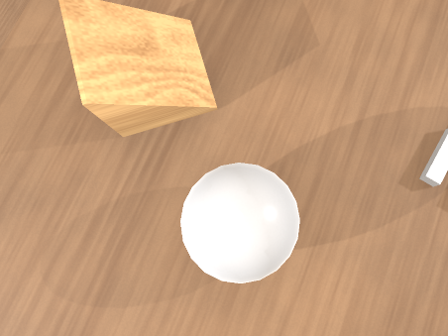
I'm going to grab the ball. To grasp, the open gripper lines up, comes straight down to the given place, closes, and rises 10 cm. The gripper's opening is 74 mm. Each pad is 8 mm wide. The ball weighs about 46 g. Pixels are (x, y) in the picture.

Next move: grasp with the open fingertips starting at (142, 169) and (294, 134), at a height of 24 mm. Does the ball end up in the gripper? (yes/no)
no
